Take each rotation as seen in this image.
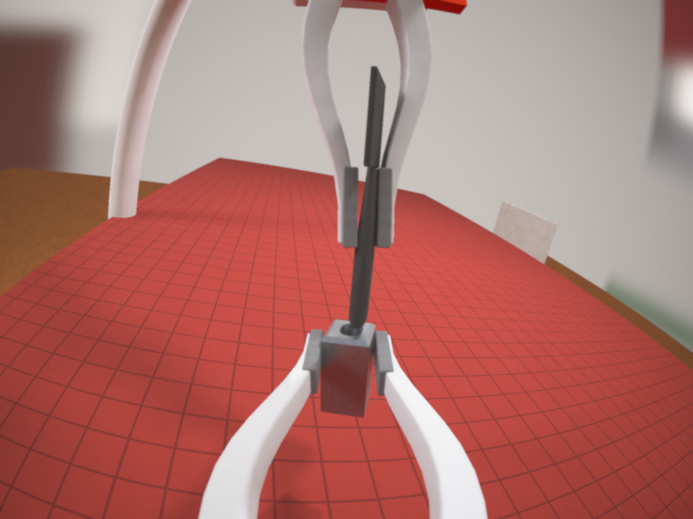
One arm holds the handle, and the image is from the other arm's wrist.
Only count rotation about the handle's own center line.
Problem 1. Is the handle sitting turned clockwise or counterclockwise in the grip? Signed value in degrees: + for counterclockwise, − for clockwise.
-18

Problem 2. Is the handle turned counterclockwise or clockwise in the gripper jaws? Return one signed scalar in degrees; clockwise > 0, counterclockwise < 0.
18
